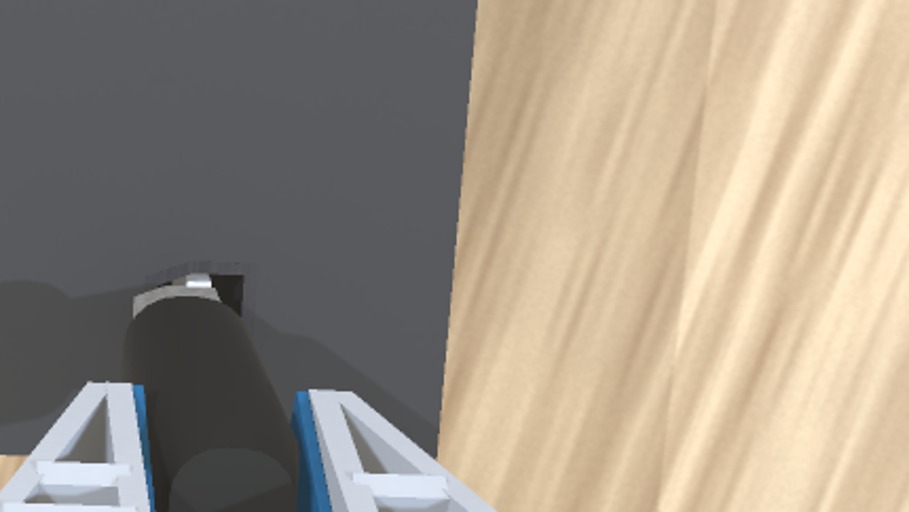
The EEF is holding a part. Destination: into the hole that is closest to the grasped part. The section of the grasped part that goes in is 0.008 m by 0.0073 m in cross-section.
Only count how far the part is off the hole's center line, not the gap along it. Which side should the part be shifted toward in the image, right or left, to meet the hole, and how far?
Right, 3 mm
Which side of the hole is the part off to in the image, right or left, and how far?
Left, 3 mm
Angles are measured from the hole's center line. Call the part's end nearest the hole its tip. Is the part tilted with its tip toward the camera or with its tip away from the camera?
It's tilted 3° with its tip away from the camera.
